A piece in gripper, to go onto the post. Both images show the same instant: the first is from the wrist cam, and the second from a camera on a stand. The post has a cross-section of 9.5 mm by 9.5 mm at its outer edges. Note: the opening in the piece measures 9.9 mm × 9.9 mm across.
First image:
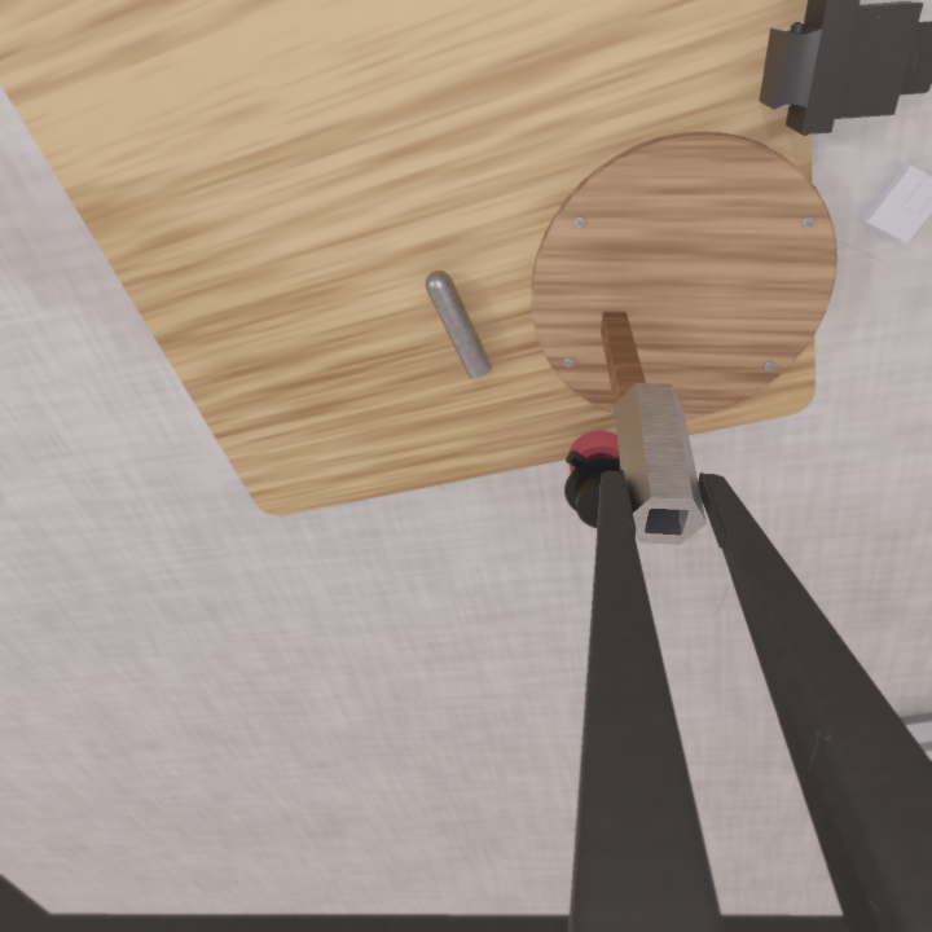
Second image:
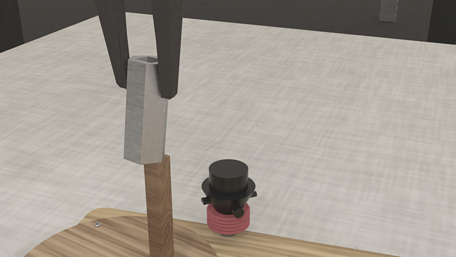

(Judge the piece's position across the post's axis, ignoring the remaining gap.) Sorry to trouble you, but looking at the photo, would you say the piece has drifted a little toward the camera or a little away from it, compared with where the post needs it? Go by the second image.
toward
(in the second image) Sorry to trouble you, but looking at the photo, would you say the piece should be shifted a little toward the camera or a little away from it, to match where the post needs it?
away
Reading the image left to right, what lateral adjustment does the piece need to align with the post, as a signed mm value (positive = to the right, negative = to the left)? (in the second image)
+5.9 mm
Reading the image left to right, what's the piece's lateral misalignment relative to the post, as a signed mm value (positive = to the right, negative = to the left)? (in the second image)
-5.9 mm
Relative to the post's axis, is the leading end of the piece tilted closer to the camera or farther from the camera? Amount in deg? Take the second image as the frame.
6 degrees closer
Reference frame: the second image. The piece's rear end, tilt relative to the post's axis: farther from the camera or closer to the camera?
farther
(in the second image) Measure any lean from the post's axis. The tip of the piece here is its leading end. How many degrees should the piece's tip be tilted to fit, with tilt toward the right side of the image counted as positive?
6°
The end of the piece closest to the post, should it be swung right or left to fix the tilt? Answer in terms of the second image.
It should be swung right.
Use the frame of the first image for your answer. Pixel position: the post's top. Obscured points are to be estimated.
(635, 418)
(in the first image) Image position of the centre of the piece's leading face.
(648, 406)
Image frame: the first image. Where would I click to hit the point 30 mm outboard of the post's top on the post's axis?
(648, 474)
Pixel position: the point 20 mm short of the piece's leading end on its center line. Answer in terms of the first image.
(655, 450)
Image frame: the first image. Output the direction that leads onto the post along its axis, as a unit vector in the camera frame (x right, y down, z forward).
[0.08, -0.58, 0.81]
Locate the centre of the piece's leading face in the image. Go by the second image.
(144, 157)
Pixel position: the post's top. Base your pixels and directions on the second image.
(156, 157)
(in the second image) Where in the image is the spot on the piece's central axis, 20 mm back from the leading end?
(146, 117)
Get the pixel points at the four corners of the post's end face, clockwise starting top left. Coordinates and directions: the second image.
(142, 158), (155, 151), (170, 155), (158, 163)
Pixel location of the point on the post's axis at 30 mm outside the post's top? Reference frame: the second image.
(153, 99)
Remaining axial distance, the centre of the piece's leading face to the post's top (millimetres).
1.5 mm
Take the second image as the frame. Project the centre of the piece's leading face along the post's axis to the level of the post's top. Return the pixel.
(144, 160)
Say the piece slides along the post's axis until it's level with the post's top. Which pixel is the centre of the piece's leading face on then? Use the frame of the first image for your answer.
(647, 403)
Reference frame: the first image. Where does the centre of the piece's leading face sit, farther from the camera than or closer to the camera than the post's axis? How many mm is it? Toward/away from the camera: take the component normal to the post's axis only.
4.1 mm closer
